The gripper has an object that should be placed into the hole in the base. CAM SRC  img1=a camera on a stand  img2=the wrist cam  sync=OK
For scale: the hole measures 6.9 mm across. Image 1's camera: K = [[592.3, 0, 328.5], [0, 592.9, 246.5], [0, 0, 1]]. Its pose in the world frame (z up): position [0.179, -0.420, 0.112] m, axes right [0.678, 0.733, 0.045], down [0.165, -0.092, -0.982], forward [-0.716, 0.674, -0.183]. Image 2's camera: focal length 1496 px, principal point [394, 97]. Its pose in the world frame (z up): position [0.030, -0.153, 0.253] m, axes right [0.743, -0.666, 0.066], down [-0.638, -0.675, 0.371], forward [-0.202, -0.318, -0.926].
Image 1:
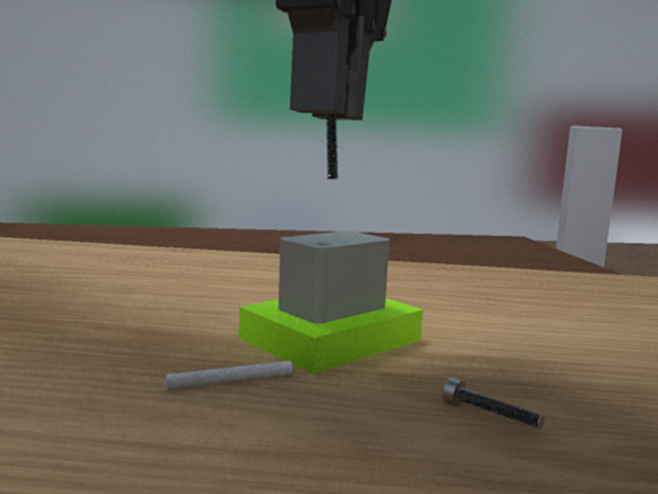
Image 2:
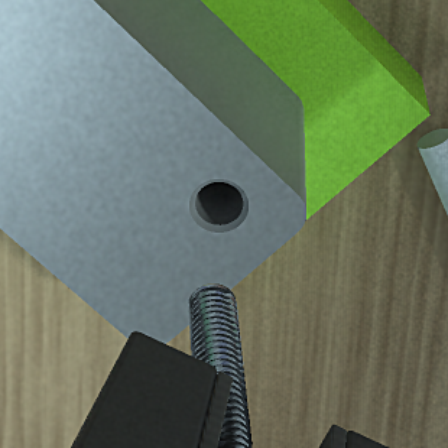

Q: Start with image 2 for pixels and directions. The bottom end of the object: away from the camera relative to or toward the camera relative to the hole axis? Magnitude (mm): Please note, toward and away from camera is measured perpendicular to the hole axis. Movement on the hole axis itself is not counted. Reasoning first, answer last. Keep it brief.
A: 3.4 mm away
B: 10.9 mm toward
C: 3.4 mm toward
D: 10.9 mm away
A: Image 2: tip at [212, 302], hole at [219, 206]
Image 1: tip at [332, 178], hole at [323, 243]
Let g be the gap along the axis, d the offset away from image 2's camera, and s the offset to the right in image 2
s ≈ 0.3 mm
In image 2 it looks 11.8 mm out along the axis: 0.44 g + 0.9 d = 11.8
In image 1 it looks 33.0 mm out along the axis: 0.98 g + 0.02 d - 0.18 s = 33.0
Solving: g = 33.8 mm, d = -3.4 mm
Final answer: C
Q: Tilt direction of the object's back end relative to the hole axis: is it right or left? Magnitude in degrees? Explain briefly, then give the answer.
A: Tip at [212, 302]
20 mm back along its center line: [220, 403]
If it were straight, that would be at [203, 393]
The difference has a component of 17.9 px right
At about 9.13 px/mm, that's 17.9 / 9.13 = 2.0 mm
Its back end leans asin(2.0 / 20) = 6° that way, so its tip points left
Final answer: 6° right
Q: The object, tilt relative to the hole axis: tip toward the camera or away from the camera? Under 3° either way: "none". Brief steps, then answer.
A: If it were straight, the object would be seen about 30° from end-on
It's seen about 34° from end-on
Its back end leans 34 - 30 = 4° away from the camera, so its tip points toward the camera
Final answer: toward
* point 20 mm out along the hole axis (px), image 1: [325, 205]
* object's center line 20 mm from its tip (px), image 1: [331, 138]
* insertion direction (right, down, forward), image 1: [-0.05, 0.98, 0.18]
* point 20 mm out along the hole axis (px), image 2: [212, 272]
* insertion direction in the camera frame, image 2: [-0.07, -0.37, 0.93]
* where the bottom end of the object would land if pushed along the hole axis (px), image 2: [223, 185]
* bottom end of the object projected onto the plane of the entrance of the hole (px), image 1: [329, 244]
